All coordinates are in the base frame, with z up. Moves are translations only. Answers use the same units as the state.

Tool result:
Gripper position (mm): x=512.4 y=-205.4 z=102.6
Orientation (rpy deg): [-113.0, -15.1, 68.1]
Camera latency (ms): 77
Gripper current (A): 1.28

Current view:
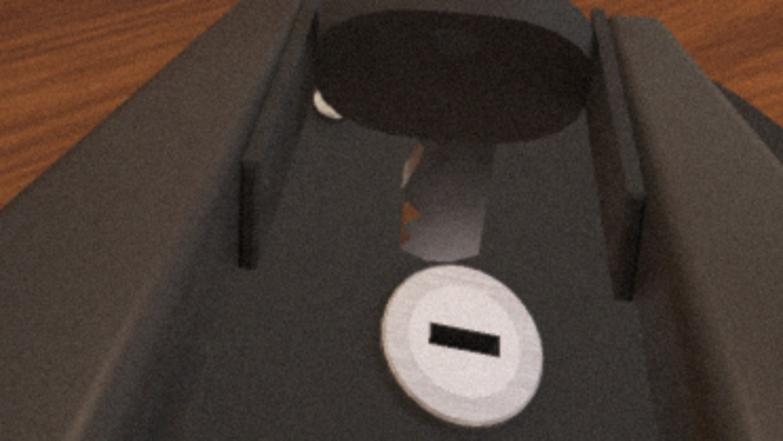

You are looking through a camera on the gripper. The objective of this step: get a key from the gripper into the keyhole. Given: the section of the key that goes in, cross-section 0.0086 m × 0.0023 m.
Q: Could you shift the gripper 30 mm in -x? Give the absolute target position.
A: x=482.4 y=-205.4 z=102.6
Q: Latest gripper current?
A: 1.28 A
